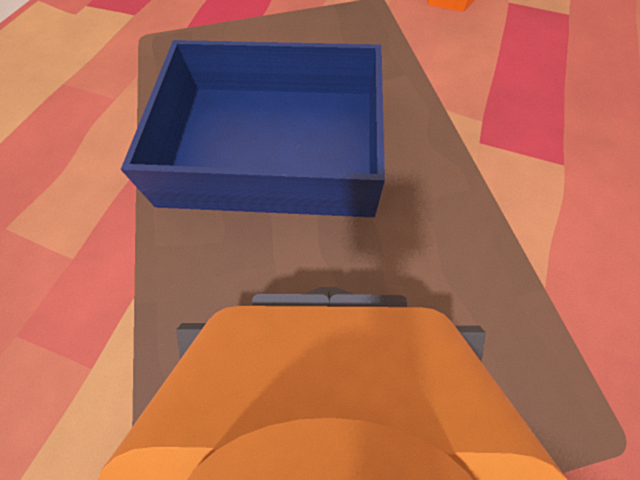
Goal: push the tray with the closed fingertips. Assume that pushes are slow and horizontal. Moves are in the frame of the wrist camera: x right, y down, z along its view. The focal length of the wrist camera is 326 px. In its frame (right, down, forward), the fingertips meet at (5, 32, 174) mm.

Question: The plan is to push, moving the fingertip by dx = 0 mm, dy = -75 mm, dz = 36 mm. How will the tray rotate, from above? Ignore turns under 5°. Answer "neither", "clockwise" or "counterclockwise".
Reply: counterclockwise

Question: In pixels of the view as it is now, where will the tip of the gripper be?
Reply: (327, 173)
